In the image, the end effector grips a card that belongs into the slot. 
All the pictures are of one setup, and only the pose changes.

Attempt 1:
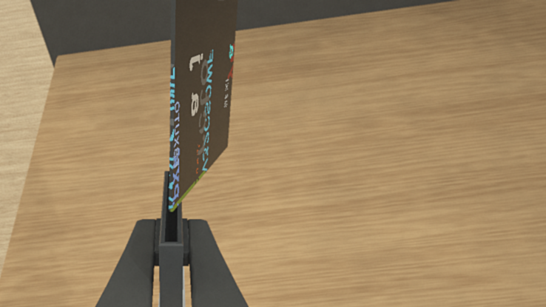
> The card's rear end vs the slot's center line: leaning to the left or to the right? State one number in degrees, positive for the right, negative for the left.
1
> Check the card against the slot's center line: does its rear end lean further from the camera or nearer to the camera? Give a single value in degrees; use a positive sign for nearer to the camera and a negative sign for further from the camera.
4
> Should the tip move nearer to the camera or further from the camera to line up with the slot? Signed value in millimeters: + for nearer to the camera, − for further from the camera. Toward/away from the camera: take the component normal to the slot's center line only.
0
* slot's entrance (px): [171, 199]
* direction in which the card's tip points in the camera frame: [-0.01, 0.90, 0.44]

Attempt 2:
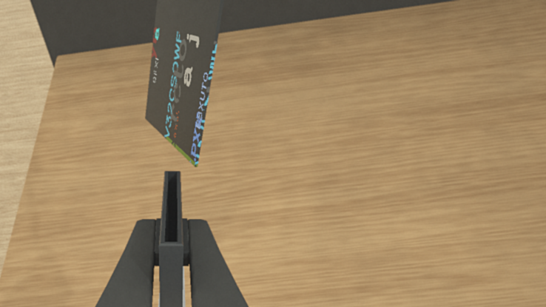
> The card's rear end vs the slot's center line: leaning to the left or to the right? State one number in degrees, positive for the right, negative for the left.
7
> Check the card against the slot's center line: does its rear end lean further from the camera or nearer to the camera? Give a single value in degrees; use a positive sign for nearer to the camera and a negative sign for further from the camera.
2
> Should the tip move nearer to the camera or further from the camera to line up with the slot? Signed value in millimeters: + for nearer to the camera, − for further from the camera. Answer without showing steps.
23
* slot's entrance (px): [171, 199]
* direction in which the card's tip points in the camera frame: [-0.13, 0.90, 0.41]

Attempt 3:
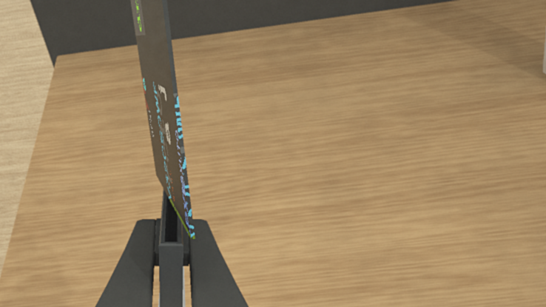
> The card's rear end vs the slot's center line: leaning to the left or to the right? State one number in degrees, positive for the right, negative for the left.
-7
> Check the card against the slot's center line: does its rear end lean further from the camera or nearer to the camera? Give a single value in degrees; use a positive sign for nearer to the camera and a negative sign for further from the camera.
0
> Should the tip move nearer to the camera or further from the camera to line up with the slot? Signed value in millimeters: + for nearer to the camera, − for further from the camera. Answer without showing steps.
-3
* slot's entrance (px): [171, 199]
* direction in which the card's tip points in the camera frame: [0.13, 0.92, 0.38]

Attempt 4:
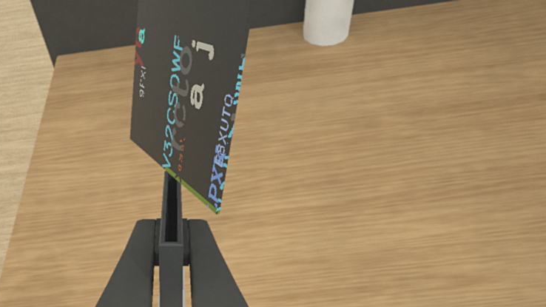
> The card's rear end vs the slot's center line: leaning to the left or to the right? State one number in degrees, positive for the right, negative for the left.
6
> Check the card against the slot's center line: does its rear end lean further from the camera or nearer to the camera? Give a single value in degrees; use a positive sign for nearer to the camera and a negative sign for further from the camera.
3
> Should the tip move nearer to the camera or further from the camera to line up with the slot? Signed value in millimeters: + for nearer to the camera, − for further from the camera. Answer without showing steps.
-9
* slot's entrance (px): [171, 199]
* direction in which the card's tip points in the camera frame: [-0.10, 0.89, 0.43]

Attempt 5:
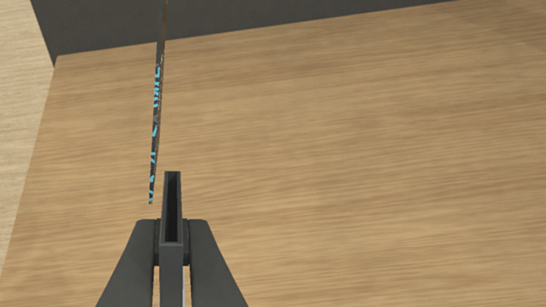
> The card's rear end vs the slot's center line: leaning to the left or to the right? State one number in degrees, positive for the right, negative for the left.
4
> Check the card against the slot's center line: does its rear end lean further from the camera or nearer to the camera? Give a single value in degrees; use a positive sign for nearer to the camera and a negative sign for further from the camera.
3
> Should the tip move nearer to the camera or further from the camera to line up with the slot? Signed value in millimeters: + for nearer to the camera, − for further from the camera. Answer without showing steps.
7
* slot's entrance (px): [171, 199]
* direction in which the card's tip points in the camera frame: [-0.07, 0.90, 0.43]

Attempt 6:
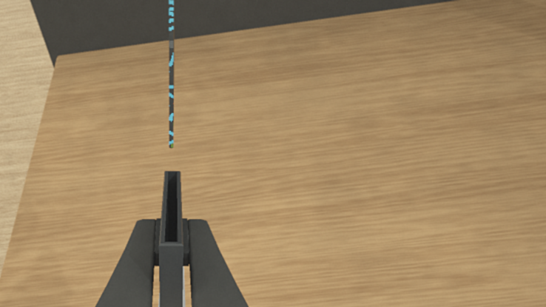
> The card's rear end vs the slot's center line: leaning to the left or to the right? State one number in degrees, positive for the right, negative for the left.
0
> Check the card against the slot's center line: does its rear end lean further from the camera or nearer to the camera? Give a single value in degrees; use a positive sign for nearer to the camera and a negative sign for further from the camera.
0
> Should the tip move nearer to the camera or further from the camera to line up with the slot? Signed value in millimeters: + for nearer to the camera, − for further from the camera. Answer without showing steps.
0
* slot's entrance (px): [171, 199]
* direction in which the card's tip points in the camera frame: [0.00, 0.92, 0.38]

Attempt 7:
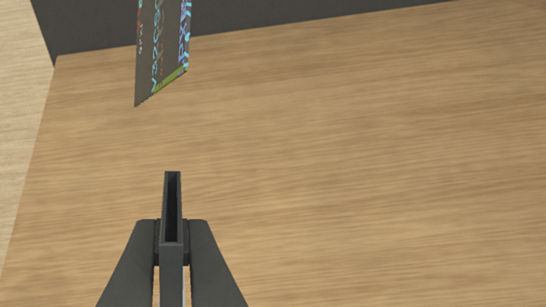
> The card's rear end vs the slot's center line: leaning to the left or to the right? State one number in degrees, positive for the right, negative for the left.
3
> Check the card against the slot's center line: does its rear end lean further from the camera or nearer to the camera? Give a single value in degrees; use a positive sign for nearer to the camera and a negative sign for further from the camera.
-18
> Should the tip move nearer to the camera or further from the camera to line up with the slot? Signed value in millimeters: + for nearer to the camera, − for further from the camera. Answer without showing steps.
-4
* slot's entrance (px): [171, 199]
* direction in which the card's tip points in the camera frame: [-0.05, 0.99, 0.09]

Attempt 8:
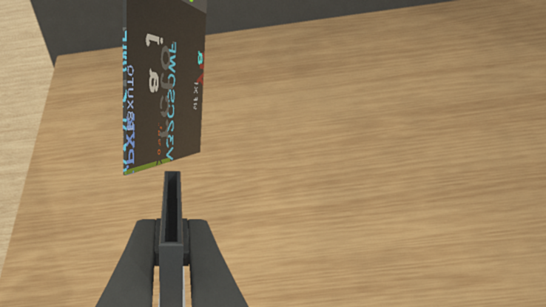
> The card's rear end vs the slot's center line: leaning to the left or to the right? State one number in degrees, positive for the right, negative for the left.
2
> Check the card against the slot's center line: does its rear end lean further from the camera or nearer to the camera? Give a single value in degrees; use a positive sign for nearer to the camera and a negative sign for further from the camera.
-8
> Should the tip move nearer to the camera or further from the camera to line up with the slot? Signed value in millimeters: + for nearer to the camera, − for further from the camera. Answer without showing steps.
5
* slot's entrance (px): [171, 199]
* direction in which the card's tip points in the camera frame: [-0.03, 0.97, 0.26]
